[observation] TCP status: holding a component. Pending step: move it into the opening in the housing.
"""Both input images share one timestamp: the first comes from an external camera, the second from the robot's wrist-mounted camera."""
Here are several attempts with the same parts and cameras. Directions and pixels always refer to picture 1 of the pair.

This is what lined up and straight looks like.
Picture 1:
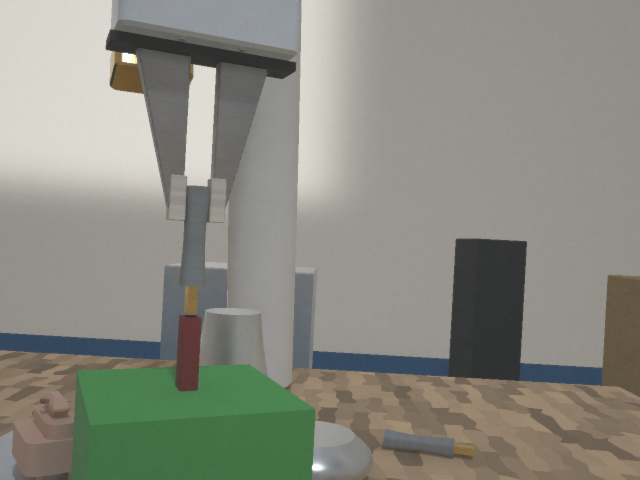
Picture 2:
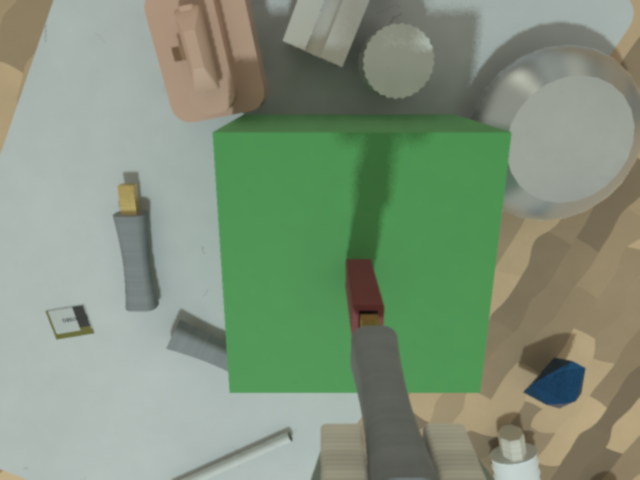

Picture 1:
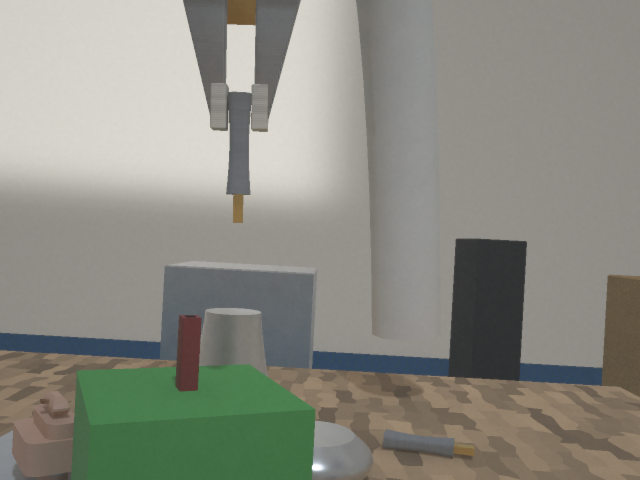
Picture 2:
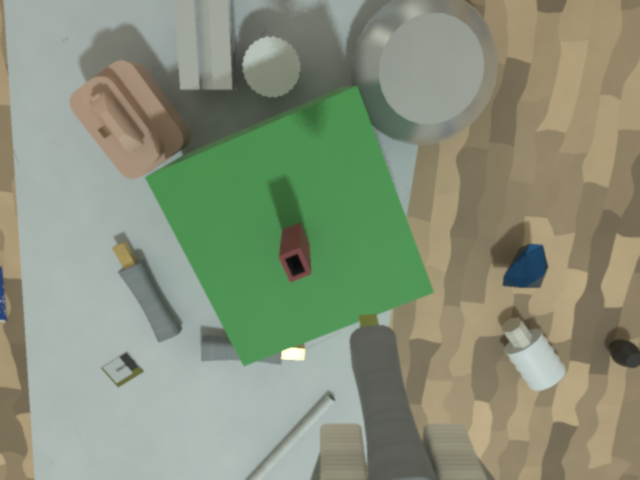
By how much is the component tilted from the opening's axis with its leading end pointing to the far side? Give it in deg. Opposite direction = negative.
1.5

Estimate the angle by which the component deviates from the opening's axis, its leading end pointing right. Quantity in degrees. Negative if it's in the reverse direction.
2.1

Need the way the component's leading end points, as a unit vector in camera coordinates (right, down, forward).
[-0.02, 1.00, 0.03]

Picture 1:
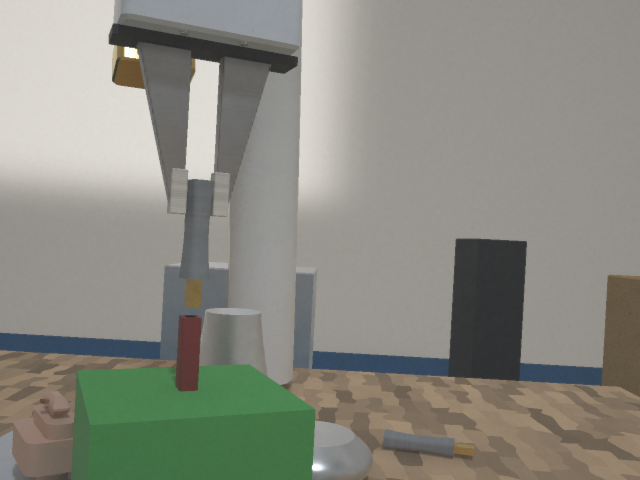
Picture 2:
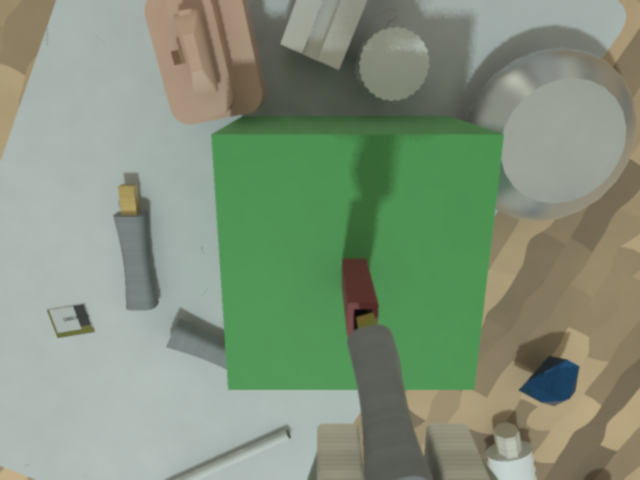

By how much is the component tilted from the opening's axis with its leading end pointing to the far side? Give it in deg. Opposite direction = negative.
0.0

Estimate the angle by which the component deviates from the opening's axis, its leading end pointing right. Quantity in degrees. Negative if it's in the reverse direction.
0.0

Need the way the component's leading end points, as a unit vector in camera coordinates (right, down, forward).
[-0.05, 1.00, 0.00]

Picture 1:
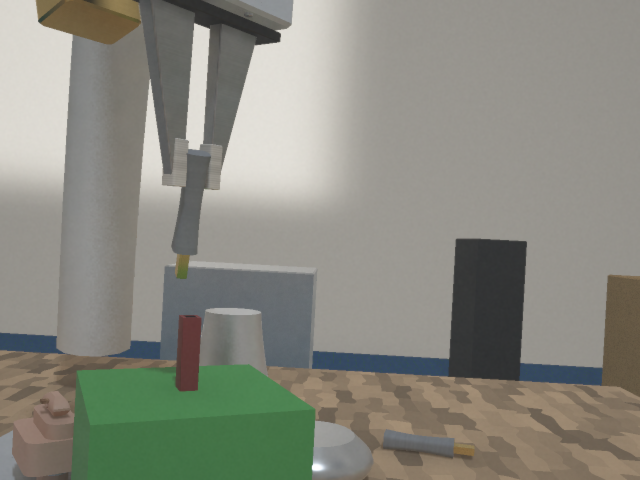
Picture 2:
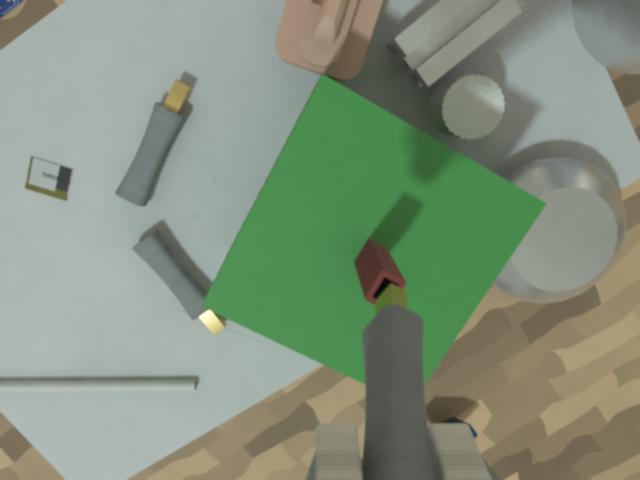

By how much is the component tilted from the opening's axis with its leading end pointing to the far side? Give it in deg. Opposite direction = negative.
16.8

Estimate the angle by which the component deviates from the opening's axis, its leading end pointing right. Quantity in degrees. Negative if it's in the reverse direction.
-4.5

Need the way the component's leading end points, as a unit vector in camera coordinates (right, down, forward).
[-0.19, 0.95, 0.27]
